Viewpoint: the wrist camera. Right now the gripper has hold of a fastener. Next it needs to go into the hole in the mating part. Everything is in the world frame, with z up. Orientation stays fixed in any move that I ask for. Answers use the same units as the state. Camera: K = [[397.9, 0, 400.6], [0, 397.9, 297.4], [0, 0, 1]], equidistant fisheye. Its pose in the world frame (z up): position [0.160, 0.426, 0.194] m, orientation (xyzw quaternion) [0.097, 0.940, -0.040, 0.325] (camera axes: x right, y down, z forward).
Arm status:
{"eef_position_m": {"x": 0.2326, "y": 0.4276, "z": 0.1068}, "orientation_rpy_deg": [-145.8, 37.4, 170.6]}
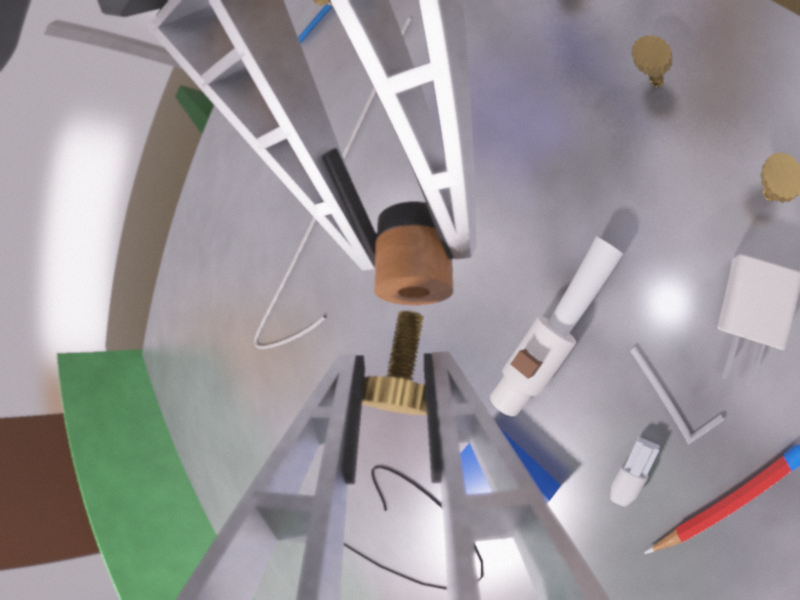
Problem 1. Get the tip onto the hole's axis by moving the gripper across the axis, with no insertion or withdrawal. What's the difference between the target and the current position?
{"x": -0.0028, "y": -0.0006, "z": 0.0021}
